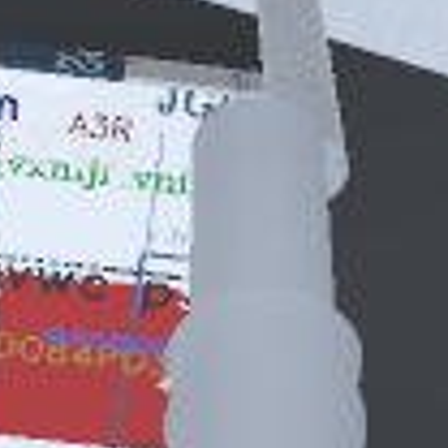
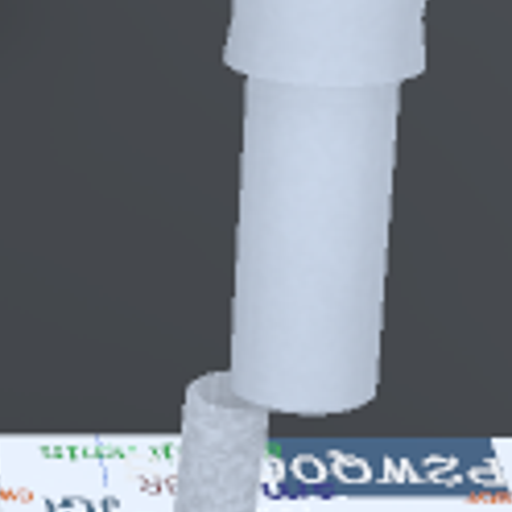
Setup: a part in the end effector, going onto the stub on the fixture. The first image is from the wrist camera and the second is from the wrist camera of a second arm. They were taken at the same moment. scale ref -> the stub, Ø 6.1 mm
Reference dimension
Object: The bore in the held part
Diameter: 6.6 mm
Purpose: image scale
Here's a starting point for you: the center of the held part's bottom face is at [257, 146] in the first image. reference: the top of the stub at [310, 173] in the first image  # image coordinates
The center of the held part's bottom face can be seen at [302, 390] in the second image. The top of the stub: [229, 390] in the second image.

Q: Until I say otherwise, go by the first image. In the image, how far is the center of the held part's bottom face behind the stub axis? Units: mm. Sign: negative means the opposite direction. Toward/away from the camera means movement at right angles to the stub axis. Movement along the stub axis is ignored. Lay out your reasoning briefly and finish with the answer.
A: The first image: leading end at [257, 146], stub at [310, 173]
The second image: leading end at [302, 390], stub at [229, 390]
Let g be the gap along the axis, d the offset away from the first image's camera, and s the offset to the right in the first image
s ≈ -3.9 mm
In the first image it looks -2.7 mm out along the axis: 0.46 g + 0.89 d + 0.02 s = -2.7
In the second image it looks 0.5 mm out along the axis: 0.85 g + 0.47 d - 0.23 s = 0.5
Solving: g = 1.6 mm, d = -3.8 mm
=> -3.8

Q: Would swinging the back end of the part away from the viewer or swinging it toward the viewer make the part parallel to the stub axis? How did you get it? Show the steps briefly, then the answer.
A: If it were straight, the part would be seen about 26° from end-on
It's seen about 38° from end-on
Its back end leans 38 - 26 = 12° away from the viewer, so its leading end points toward the viewer
=> toward

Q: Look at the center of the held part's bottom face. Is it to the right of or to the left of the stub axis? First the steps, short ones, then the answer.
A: Leading end at [257, 146], stub at [310, 173]
Gap along the axis ≈ 1.7 mm
Pushed straight on, it lands at [257, 137]
Its miss has a component of 49.4 px to the left
Scale that way ≈ 12.53 px/mm
Offset = 49.4 / 12.53 = 3.9 mm
=> left

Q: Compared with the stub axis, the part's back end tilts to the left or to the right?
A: left
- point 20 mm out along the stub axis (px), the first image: [326, 300]
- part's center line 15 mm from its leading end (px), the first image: [261, 273]
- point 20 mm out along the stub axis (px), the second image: [257, 145]
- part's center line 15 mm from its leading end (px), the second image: [315, 188]
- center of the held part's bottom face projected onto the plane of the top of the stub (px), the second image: [299, 410]

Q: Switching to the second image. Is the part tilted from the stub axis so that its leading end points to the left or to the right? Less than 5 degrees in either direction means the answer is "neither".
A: neither

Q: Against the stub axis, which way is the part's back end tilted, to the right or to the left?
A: left
